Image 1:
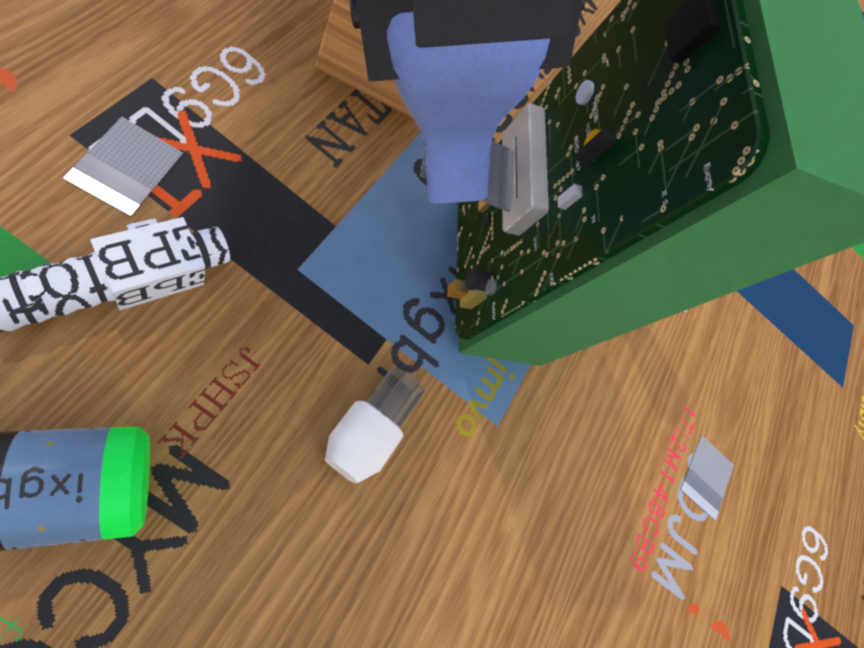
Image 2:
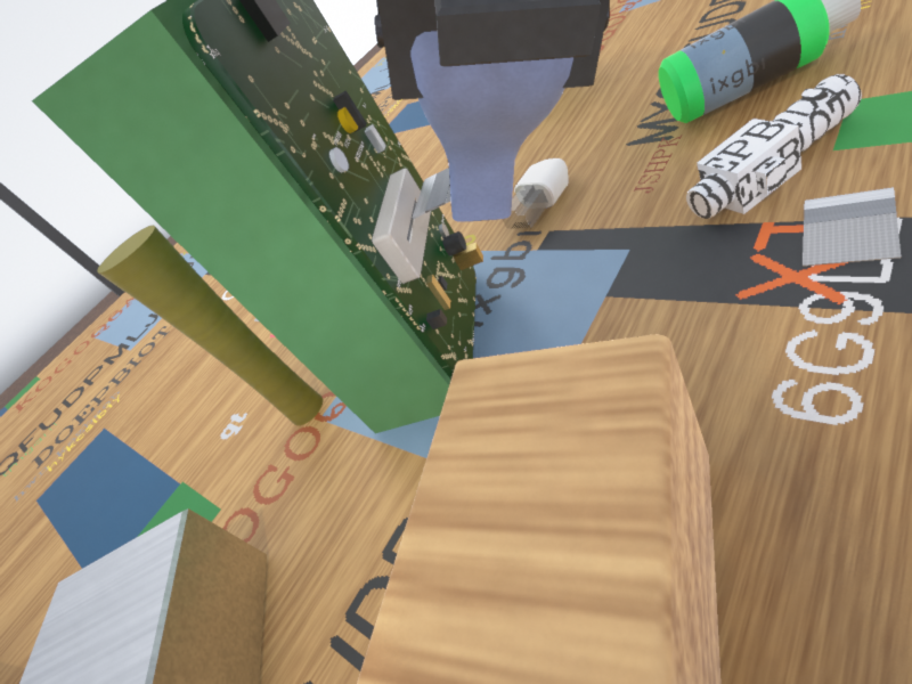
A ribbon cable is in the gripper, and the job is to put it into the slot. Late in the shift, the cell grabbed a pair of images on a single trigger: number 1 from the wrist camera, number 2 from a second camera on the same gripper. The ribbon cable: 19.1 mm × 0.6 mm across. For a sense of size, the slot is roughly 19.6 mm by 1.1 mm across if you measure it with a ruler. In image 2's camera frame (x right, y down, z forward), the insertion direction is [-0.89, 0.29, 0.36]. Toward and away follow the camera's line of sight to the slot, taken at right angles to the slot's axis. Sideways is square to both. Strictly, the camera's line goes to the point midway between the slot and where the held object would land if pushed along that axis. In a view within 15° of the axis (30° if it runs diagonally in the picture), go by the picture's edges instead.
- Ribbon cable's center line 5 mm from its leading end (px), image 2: (434, 191)
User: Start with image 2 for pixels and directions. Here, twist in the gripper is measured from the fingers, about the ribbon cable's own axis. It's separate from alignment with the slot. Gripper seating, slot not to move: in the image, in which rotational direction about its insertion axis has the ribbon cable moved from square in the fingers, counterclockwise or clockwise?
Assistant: Clockwise
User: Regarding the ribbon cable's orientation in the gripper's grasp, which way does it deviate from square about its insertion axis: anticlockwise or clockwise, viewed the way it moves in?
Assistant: Clockwise
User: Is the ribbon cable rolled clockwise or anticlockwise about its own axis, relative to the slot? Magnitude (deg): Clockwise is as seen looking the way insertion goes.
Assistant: Clockwise, 1 degree
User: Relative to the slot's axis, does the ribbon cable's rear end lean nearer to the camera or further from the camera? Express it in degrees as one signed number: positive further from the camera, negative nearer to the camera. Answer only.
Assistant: -6
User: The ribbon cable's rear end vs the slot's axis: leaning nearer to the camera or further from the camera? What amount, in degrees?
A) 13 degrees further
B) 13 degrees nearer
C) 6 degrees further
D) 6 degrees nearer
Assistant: D
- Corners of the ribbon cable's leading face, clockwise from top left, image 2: (424, 180), (425, 181), (413, 218), (412, 216)
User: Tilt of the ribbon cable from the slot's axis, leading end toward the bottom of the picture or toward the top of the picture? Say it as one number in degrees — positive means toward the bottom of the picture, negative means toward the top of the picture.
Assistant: +1
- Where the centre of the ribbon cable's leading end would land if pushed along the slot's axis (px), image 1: (519, 183)
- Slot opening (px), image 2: (412, 219)
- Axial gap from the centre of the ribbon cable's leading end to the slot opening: 2.3 mm
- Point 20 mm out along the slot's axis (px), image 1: (449, 146)
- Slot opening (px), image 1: (515, 167)
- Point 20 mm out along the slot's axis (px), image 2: (480, 189)
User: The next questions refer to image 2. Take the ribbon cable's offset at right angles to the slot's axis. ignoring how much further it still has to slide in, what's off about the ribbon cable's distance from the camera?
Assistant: it's too far
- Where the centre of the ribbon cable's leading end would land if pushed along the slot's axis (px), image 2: (411, 201)
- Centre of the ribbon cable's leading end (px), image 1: (512, 180)
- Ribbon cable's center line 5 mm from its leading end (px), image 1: (496, 174)
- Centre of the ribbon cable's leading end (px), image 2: (419, 198)
